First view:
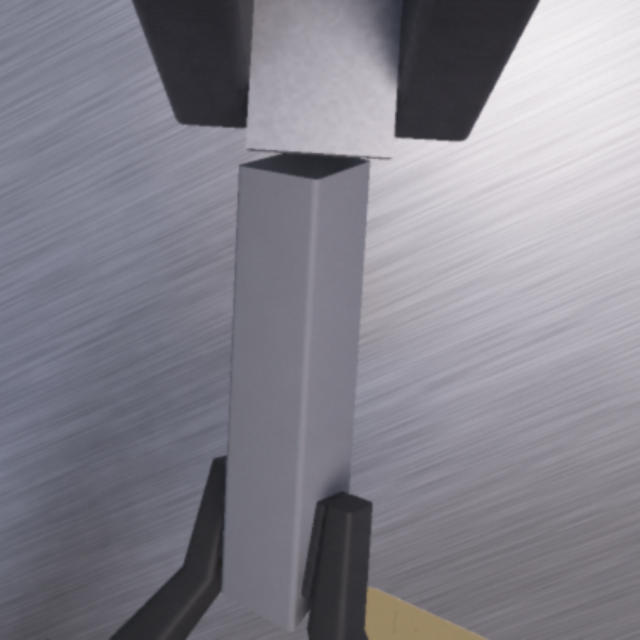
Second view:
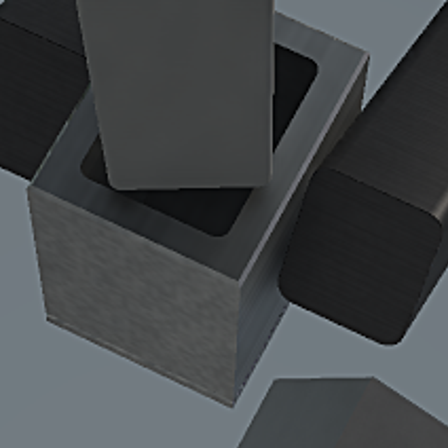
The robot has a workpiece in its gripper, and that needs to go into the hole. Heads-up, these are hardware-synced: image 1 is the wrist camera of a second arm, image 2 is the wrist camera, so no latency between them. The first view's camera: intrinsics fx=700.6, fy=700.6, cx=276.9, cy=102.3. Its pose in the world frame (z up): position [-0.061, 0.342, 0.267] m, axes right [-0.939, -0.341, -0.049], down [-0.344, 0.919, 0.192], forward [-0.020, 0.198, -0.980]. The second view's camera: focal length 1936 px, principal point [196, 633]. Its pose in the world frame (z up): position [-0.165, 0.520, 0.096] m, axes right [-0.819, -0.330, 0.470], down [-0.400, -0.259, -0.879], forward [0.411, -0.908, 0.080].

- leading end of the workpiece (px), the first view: [307, 162]
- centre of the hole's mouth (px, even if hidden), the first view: [318, 147]
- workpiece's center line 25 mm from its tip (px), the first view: [299, 305]
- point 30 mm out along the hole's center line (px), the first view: [308, 323]
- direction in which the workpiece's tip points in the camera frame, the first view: [0.05, -0.99, -0.12]
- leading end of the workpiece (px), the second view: [188, 85]
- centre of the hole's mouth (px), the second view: [200, 118]
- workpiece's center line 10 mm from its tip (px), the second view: [184, 30]
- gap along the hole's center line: 2.5 mm
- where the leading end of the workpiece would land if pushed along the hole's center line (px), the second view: [188, 100]
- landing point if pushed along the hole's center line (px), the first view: [308, 147]

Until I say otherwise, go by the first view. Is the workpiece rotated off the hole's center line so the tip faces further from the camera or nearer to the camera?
nearer

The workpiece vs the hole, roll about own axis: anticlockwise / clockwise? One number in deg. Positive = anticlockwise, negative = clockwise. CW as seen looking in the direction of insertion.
27.7

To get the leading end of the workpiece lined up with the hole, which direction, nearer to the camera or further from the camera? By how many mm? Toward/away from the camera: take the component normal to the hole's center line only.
1.2 mm further

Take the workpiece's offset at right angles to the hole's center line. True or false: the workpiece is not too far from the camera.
True

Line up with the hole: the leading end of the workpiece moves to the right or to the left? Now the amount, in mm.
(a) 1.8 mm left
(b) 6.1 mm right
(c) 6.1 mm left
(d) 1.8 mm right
d

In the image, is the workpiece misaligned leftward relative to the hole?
Yes

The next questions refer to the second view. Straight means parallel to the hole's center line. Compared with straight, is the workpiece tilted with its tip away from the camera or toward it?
It's tilted with its tip away from the camera.

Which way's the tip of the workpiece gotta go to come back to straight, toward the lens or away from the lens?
Toward
